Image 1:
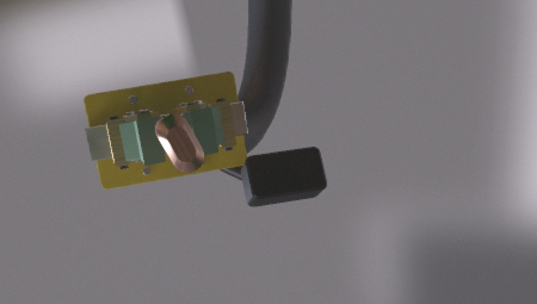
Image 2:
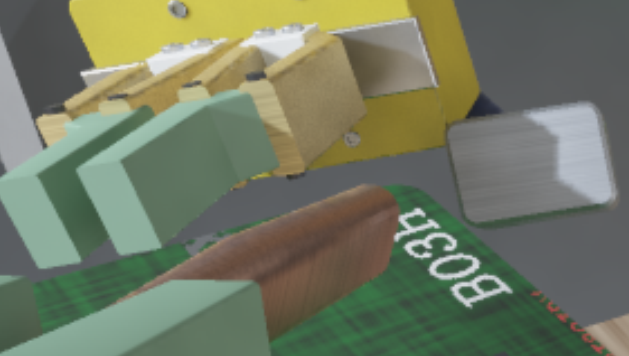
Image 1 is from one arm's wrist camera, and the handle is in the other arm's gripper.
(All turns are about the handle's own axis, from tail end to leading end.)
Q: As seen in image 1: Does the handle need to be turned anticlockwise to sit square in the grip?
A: No

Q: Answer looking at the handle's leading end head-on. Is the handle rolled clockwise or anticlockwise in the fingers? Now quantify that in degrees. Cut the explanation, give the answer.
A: 19.4° anticlockwise
